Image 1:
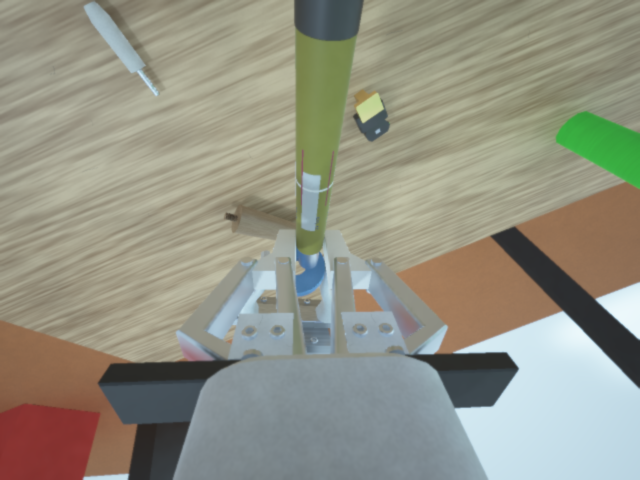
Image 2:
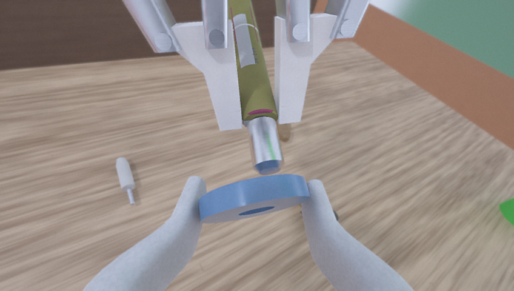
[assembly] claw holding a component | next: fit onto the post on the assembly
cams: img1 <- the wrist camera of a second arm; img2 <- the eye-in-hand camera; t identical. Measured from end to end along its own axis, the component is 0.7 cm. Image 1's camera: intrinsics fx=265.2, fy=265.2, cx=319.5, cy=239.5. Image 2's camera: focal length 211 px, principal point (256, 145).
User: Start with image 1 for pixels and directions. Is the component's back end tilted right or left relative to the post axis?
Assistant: right
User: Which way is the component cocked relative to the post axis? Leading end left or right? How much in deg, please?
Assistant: left, 3 deg
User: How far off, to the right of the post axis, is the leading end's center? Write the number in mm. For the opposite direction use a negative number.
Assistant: -7.0
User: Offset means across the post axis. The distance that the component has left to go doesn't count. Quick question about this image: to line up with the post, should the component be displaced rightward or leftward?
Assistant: It should be displaced rightward.
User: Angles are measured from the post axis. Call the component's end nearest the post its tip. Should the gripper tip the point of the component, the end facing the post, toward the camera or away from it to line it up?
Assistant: Away from it
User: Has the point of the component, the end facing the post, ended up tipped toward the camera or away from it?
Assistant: Toward the camera
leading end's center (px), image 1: (296, 265)
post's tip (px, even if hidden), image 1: (308, 262)
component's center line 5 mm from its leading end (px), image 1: (296, 268)
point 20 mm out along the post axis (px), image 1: (306, 275)
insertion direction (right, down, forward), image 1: [0.07, -0.53, -0.85]
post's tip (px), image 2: (269, 171)
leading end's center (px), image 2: (252, 191)
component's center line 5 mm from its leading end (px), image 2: (255, 206)
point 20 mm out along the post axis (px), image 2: (281, 230)
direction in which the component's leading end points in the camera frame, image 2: [-0.20, -0.90, 0.39]
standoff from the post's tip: 6.2 mm
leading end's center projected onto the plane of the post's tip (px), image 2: (250, 174)
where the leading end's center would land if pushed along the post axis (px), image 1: (296, 261)
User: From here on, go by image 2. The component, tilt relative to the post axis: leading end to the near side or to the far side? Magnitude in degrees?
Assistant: near side, 3 deg
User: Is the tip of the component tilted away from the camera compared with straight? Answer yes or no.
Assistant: no
